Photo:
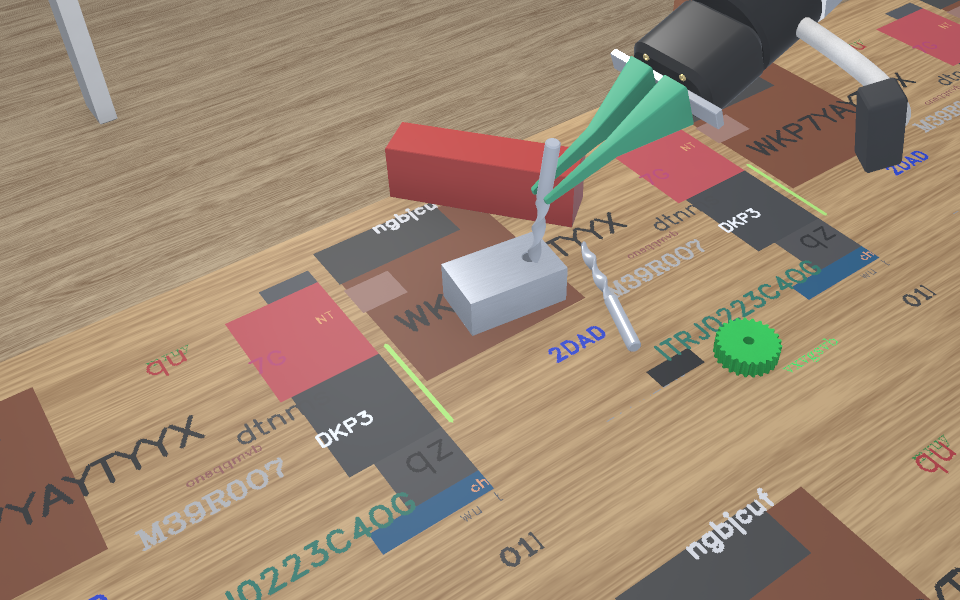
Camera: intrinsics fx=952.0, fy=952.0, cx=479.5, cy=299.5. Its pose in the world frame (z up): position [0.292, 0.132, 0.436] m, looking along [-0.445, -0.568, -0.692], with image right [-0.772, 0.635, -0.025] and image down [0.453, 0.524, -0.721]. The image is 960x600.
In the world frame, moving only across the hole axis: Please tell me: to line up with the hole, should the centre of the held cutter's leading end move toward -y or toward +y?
-y
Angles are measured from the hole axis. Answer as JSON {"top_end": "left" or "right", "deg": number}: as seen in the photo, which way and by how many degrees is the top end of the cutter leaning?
{"top_end": "right", "deg": 5.7}
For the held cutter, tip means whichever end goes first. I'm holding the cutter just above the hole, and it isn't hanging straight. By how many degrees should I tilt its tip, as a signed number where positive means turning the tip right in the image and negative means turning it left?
5.7°
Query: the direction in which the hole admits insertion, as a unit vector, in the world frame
[0.00, 0.00, -1.00]
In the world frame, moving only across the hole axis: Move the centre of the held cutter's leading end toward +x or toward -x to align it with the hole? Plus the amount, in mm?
0 mm
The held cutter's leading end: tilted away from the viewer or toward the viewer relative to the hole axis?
Away
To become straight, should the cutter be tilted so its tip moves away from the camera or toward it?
It should be tilted so its tip moves toward the camera.
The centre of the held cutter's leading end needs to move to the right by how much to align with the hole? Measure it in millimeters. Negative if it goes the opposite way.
-3
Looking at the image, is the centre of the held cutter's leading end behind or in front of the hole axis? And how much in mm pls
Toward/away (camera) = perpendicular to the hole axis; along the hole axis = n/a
In front, 3 mm
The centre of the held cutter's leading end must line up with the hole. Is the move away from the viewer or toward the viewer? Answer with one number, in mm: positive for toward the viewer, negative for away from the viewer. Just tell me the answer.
-3
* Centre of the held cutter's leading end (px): [533, 258]
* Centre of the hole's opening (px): [529, 256]
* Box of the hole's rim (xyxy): [522, 252, 536, 261]
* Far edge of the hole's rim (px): [529, 251]
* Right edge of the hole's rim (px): [536, 256]
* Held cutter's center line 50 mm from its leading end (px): [541, 209]
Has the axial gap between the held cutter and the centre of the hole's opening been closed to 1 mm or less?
Yes
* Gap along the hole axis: 1 mm
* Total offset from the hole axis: 4 mm
